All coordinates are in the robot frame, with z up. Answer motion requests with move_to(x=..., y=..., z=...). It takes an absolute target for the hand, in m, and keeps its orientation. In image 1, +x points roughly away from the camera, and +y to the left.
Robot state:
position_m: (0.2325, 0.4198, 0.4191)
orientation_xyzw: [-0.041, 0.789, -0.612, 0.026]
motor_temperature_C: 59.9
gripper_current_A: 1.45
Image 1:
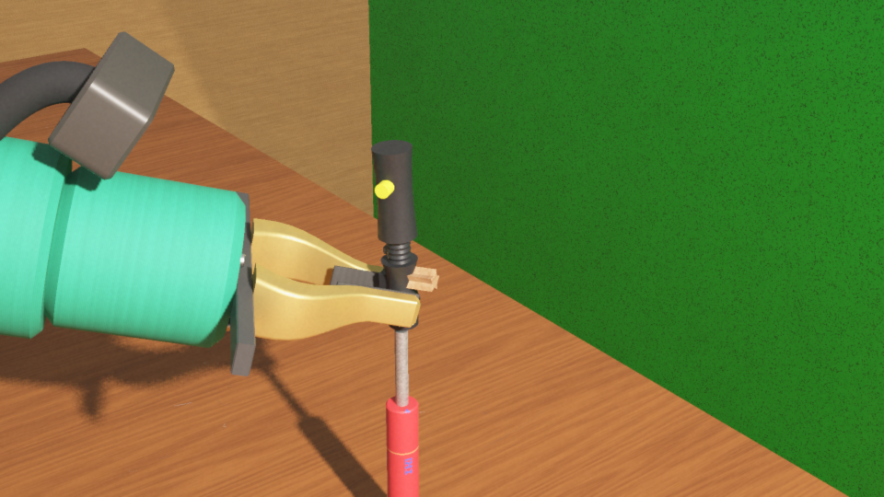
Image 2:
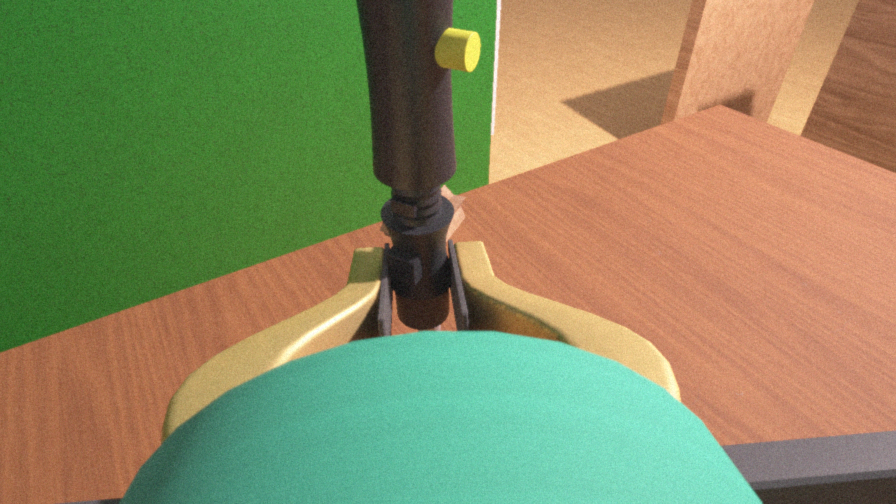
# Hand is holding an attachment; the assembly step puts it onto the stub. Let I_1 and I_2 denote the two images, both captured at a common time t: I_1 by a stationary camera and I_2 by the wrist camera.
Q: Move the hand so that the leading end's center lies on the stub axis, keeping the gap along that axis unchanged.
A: move_to(x=0.2313, y=0.4208, z=0.4191)

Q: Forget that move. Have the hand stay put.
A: move_to(x=0.2325, y=0.4198, z=0.4191)
